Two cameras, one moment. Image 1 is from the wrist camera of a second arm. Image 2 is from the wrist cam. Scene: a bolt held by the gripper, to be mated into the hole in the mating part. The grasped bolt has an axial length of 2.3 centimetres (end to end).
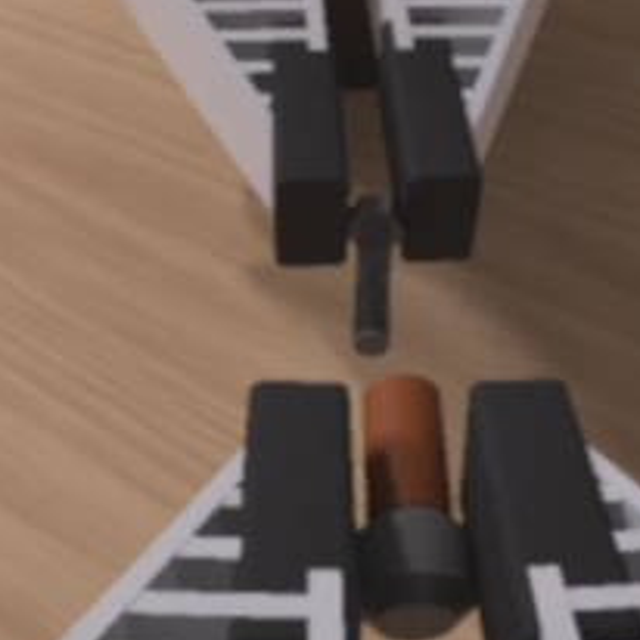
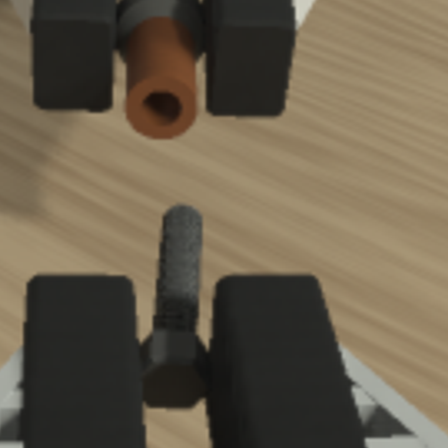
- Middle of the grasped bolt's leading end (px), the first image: [370, 345]
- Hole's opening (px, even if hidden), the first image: [401, 399]
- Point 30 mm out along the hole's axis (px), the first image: [387, 193]
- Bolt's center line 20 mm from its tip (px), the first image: [374, 227]
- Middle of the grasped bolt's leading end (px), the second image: [182, 219]
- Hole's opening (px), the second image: [161, 108]
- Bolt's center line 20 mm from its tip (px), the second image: [172, 365]
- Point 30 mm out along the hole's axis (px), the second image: [163, 287]
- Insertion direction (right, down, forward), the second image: [0.04, -0.42, 0.91]
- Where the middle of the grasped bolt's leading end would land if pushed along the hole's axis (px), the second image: [180, 155]
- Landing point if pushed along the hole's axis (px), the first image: [375, 435]

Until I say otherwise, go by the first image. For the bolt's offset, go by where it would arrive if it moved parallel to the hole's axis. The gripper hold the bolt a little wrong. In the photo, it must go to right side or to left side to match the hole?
Right side

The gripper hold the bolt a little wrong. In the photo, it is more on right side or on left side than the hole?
Left side

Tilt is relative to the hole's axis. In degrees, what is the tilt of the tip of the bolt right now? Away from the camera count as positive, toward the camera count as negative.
-4.1°

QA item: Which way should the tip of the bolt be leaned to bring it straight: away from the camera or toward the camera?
The tip should be leaned 4.1° away from the camera.

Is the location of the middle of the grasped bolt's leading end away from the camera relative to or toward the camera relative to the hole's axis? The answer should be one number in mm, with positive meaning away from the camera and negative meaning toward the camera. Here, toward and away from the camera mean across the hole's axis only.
5

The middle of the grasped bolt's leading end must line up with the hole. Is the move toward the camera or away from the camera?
Toward

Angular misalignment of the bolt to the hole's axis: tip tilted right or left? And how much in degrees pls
Left, 3.0°

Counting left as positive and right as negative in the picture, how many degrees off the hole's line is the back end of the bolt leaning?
-3.0°
